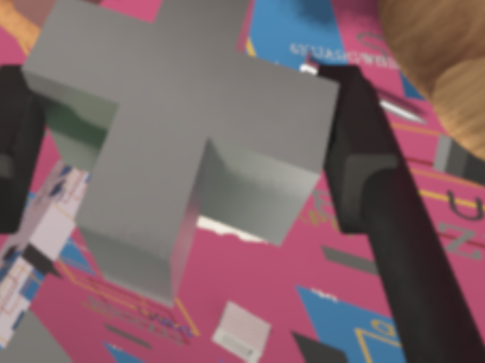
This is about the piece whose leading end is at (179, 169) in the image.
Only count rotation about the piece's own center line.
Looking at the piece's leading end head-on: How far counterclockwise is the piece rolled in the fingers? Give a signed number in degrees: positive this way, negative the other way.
19
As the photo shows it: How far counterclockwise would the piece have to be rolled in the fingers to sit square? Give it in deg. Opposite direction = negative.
19
